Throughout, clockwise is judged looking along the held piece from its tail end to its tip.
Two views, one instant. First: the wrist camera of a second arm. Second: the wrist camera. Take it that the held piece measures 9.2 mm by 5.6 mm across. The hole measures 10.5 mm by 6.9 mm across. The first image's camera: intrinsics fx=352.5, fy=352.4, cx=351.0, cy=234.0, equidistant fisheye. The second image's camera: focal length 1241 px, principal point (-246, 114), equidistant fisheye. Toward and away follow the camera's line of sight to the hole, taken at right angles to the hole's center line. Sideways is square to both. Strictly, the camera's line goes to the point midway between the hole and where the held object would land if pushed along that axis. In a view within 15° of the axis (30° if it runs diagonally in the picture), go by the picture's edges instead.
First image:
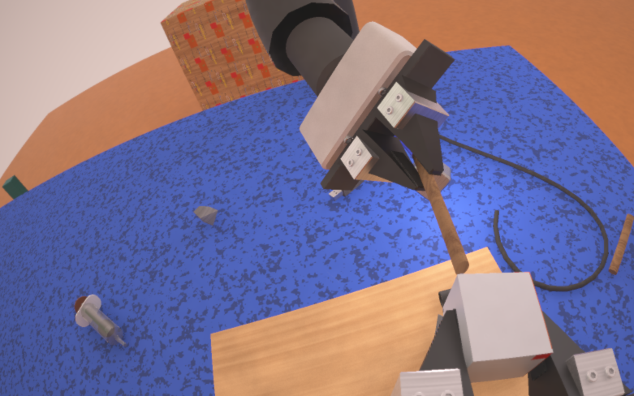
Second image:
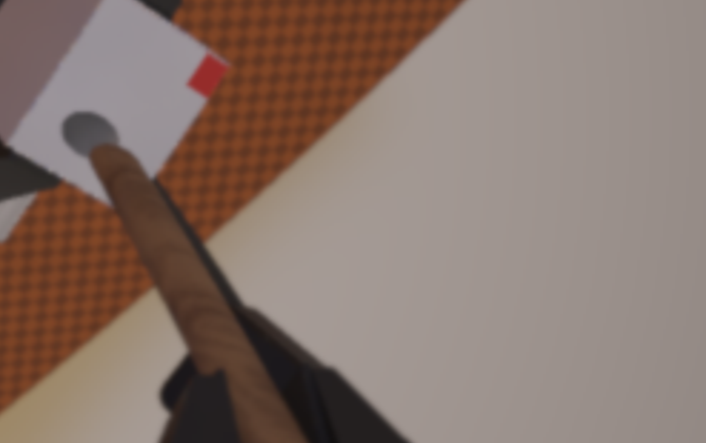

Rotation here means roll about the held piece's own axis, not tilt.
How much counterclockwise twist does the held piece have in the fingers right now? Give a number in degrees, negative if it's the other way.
-31.9
